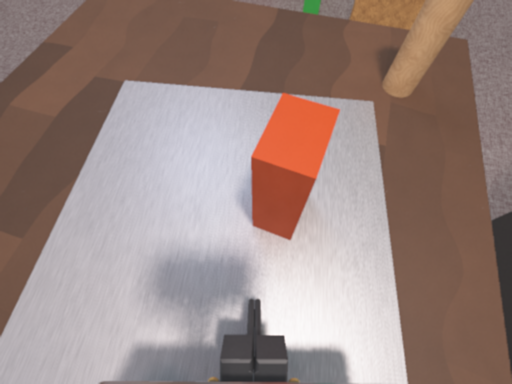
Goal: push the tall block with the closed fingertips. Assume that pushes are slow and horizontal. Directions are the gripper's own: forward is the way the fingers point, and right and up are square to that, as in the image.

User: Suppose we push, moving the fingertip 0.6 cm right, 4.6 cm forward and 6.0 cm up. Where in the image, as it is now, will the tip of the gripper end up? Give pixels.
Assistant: (262, 208)

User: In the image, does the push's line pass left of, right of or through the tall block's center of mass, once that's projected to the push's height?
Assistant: Left of it

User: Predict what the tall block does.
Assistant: It slides, and turns clockwise by about 30° (seen from above).

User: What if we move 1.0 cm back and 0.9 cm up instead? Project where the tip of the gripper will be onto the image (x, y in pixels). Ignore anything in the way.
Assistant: (254, 311)

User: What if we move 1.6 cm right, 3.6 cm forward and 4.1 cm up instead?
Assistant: (276, 236)

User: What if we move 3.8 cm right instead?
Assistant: (312, 315)
